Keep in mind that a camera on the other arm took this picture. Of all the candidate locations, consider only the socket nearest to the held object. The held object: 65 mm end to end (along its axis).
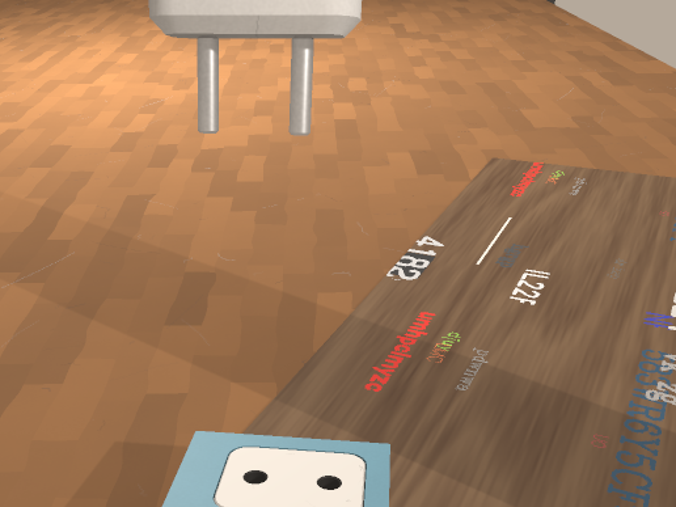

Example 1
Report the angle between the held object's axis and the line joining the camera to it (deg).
88 deg

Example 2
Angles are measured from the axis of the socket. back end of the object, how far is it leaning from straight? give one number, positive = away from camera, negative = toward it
+8°

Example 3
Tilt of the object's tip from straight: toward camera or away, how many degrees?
Toward, 8°

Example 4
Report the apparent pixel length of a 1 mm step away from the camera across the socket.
2.2

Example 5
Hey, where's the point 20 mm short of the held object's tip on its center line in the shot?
[255, 27]

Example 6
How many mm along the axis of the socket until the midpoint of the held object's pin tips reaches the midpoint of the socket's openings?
85.1 mm

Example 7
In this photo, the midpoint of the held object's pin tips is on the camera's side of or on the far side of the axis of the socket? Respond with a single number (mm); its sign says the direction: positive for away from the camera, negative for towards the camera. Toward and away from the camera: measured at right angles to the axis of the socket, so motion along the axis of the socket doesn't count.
0.6

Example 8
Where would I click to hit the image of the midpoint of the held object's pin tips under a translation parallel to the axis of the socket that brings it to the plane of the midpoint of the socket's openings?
[259, 478]

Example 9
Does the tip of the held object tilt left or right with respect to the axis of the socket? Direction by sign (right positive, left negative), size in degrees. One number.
-2

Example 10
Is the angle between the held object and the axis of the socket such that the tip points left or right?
Left

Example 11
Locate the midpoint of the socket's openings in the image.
[292, 479]

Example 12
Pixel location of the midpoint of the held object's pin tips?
[253, 134]

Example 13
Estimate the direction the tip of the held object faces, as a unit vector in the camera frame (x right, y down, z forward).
[-0.01, 0.94, 0.35]

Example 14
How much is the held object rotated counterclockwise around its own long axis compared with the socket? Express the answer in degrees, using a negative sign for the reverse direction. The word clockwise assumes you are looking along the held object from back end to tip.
0

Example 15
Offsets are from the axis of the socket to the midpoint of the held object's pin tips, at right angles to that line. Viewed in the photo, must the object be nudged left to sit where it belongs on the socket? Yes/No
No

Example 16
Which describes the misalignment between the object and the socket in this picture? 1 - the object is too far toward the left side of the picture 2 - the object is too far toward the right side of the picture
1

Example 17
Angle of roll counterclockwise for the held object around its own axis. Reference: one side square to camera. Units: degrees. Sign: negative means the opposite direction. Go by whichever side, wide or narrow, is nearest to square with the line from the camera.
-9
